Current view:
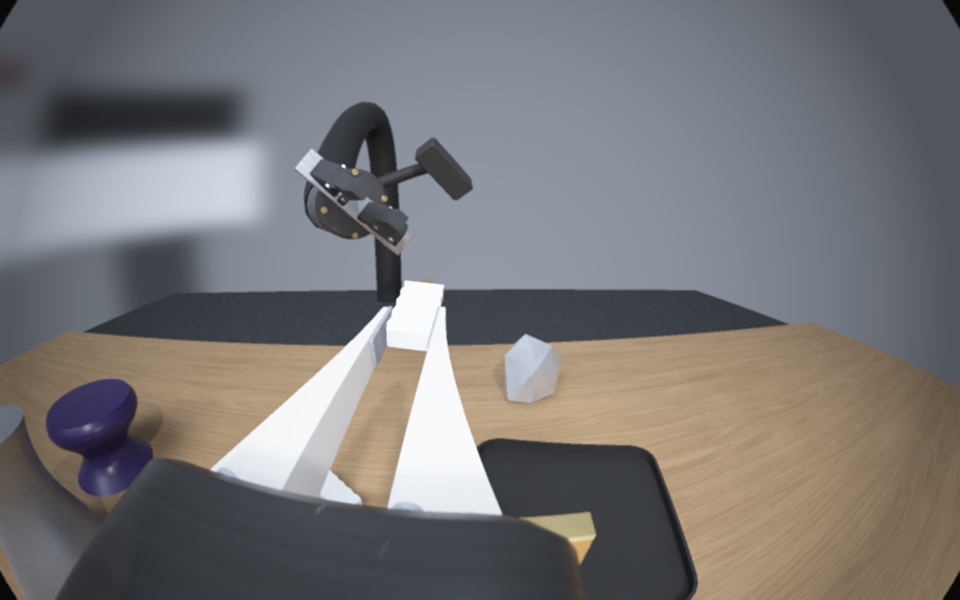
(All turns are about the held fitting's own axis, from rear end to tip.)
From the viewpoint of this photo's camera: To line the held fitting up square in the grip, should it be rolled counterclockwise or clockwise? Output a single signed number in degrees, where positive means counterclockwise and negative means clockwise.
+7

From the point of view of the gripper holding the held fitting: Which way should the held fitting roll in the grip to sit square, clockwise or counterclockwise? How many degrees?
Counterclockwise, 7°
